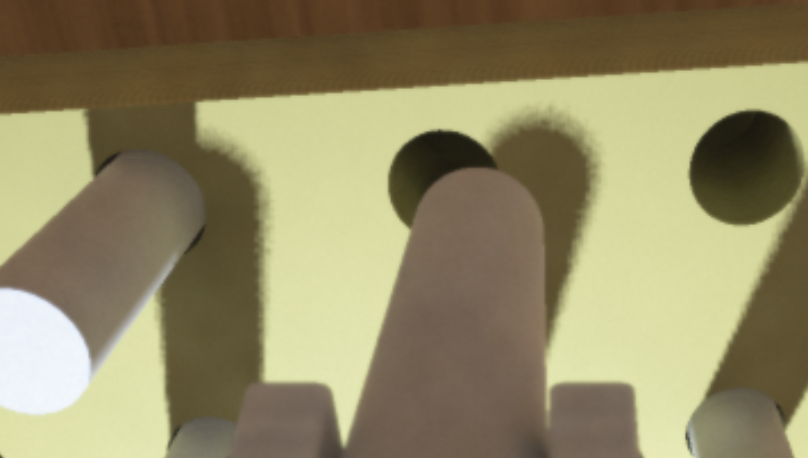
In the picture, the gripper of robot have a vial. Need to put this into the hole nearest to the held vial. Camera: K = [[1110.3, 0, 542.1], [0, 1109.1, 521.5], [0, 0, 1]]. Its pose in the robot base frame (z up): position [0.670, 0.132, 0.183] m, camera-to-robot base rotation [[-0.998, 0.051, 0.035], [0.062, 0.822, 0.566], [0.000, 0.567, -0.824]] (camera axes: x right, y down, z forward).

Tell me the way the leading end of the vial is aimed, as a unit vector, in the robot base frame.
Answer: [0.01, 0.04, -1.00]

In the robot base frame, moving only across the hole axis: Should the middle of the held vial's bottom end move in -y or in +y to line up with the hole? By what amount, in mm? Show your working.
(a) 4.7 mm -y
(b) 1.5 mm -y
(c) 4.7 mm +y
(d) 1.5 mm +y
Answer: Move right ≈ -4.8 mm, along [-0.96, 0.28, 0.00]
Move away from the camera ≈ 6.3 mm, along [0.28, 0.96, 0.00]
y: -4.8 × 0.28 + 6.3 × 0.96 = 4.7 mm
Answer: c

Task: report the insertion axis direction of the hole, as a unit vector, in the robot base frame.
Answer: [0.00, 0.00, -1.00]

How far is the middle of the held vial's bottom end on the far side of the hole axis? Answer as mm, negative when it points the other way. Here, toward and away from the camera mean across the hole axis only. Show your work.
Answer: Leading end at (479, 230), hole at (444, 188)
Gap along the axis ≈ 30.0 mm
Pushed straight in, it lands at (490, 148)
Its miss has a component of 48.4 px towards the camera
Scale that way ≈ 7.66 px/mm
Offset = 48.4 / 7.66 = 6.3 mm
Answer: -6.3

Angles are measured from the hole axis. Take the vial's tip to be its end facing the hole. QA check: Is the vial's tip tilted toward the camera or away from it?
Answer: The tip is tilted 2° away from the camera.

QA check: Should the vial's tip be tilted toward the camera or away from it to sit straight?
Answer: The tip should be tilted 2° toward the camera.

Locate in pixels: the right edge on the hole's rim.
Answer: (500, 200)

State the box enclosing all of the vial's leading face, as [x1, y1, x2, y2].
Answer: [421, 171, 537, 285]

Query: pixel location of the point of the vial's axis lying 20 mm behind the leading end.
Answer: (469, 298)

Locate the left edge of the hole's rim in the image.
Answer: (388, 175)

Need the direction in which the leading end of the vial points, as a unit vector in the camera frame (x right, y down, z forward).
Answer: [0.00, -0.54, 0.84]
